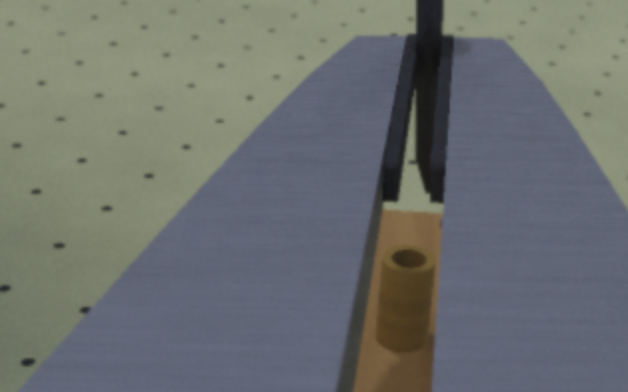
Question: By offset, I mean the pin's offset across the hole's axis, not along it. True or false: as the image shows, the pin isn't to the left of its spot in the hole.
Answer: True

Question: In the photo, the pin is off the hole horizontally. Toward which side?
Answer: The right side

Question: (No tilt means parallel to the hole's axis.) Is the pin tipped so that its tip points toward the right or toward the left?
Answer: Its tip points toward the right.

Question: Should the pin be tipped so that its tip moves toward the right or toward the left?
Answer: Its tip should move toward the left.

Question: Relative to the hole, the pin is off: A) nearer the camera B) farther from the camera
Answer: A

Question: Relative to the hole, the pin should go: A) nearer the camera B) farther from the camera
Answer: B
